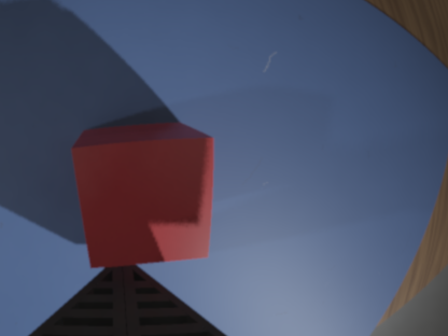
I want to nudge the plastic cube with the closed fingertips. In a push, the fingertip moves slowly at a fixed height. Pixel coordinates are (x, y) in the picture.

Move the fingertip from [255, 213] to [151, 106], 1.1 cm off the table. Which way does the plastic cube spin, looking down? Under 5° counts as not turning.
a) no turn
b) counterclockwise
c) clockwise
b
